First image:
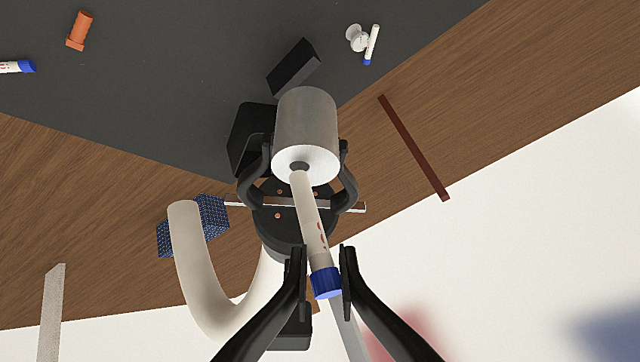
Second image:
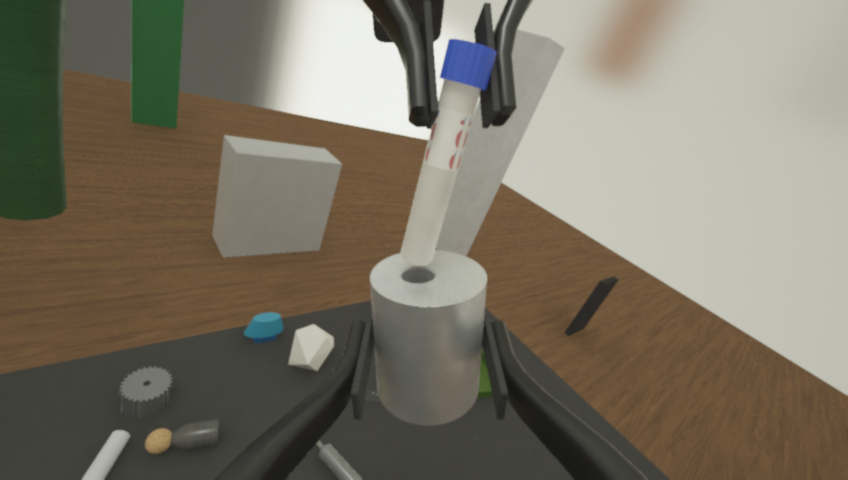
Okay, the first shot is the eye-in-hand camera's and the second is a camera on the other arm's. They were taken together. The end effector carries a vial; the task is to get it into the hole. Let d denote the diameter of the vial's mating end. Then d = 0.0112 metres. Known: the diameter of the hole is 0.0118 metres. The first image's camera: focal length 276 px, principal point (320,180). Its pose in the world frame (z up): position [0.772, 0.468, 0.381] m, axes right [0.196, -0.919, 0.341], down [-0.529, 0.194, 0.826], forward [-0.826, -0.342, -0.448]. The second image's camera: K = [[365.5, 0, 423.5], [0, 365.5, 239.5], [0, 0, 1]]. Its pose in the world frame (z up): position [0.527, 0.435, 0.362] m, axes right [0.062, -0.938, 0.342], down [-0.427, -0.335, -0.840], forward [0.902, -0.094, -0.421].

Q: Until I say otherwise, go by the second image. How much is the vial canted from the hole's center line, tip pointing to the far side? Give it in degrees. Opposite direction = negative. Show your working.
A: If it were straight, the vial would be seen about 64° from end-on
It's seen about 65° from end-on
Its tail end leans 65 - 64 = 1° to the far side, so its tip points to the near side
=> -1
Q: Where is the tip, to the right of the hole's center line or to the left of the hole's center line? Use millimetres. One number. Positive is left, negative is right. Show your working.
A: Tip at (415,258), hole at (417,274)
Gap along the axis ≈ 5.9 mm
Pushed straight in, it lands at (415,273)
Its miss has a component of 2.1 px left
Scale that way ≈ 2.83 px/mm
Offset = 2.1 / 2.83 = 0.7 mm
=> +0.7
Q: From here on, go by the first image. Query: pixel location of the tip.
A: (297,175)
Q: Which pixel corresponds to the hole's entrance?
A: (299,167)
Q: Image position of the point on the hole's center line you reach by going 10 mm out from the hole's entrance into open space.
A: (298,181)
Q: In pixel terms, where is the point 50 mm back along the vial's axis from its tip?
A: (319,257)
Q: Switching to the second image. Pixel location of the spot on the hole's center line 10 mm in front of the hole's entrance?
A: (417,248)
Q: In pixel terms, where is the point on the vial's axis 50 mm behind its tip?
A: (455,111)
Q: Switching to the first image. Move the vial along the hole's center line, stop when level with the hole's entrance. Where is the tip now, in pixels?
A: (298,167)
